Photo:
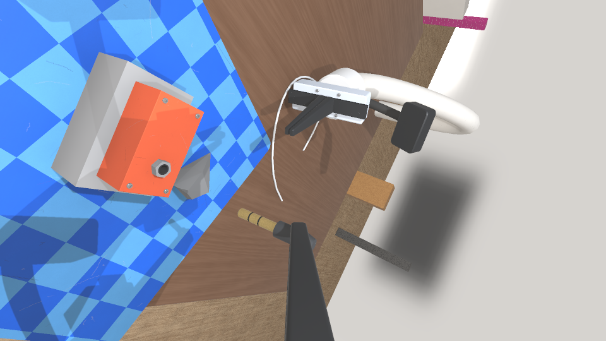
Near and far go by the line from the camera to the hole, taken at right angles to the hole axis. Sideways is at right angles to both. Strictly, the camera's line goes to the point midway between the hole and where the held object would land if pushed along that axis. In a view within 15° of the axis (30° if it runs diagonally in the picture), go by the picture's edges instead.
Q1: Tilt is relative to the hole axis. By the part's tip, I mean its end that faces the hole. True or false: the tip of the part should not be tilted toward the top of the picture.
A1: False

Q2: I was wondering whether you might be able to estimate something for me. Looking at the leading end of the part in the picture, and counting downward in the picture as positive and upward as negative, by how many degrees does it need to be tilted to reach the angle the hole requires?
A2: -4.4°

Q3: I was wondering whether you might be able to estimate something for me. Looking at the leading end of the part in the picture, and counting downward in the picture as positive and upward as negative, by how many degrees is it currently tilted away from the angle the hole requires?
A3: +4.4°

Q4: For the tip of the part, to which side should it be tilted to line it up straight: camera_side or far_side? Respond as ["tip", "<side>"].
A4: ["tip", "far_side"]
